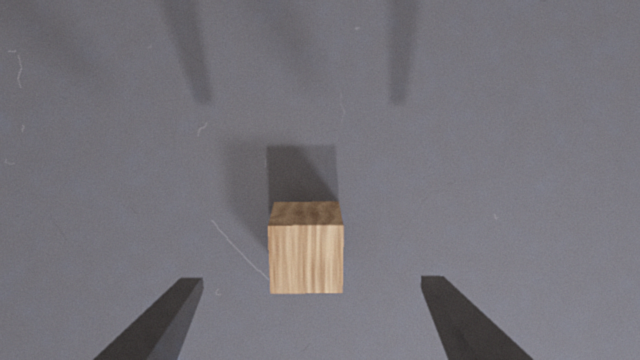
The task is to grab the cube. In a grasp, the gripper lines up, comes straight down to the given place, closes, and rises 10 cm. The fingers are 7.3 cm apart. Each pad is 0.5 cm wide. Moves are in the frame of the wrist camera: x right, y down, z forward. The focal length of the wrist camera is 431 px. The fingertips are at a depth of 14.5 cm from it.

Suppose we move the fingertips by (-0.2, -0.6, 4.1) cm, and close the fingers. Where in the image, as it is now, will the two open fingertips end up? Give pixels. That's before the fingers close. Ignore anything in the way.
(223, 246) and (393, 245)

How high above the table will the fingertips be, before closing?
2.0 cm

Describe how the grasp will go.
It's held firmly, and lifts cleanly.

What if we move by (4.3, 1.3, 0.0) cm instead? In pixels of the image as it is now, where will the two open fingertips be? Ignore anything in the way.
(332, 321) and (548, 319)

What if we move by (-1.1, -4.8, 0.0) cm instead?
(171, 139) and (389, 139)

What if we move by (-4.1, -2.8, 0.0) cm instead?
(80, 200) and (299, 199)

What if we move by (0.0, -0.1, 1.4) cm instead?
(213, 270) and (412, 268)
